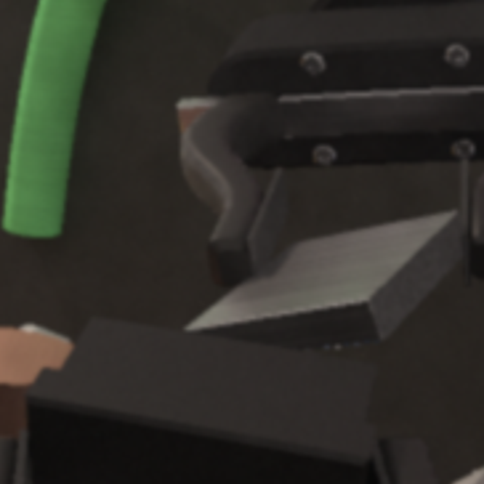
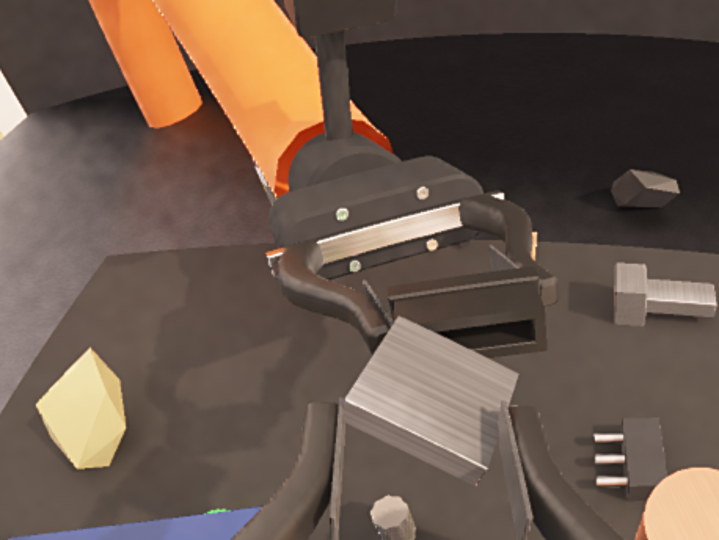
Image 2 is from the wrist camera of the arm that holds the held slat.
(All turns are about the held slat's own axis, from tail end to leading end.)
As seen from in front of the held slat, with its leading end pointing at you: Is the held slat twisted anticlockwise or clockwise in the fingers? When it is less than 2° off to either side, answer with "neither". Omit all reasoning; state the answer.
Anticlockwise
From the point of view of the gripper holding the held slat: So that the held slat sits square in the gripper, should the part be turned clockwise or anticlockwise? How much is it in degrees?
Anticlockwise, 16°
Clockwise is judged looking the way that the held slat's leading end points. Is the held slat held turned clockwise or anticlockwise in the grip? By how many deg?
Clockwise, 16°
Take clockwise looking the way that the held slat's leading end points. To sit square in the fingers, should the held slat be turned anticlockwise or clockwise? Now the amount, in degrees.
Anticlockwise, 16°
